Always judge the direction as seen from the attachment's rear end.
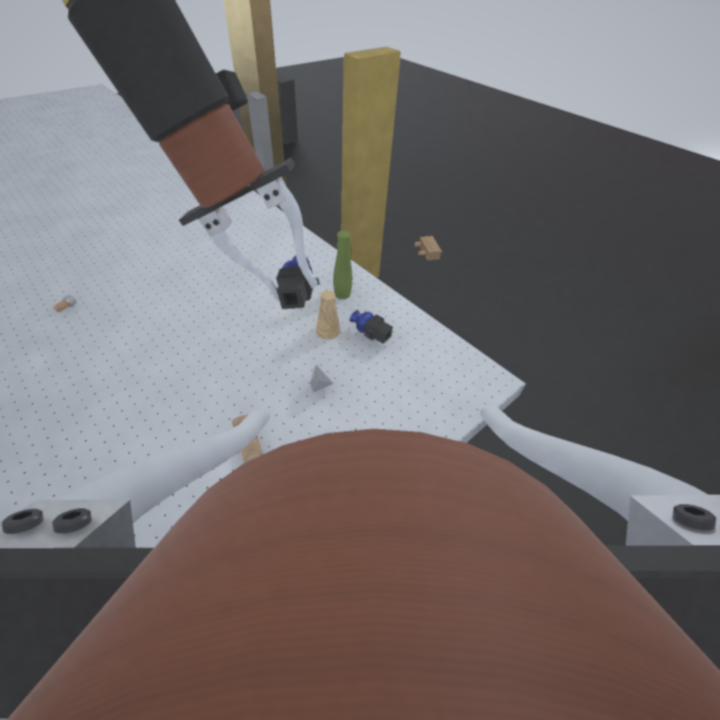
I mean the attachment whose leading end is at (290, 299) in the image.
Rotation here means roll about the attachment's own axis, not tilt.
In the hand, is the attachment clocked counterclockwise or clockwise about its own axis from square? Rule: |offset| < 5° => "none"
Counterclockwise
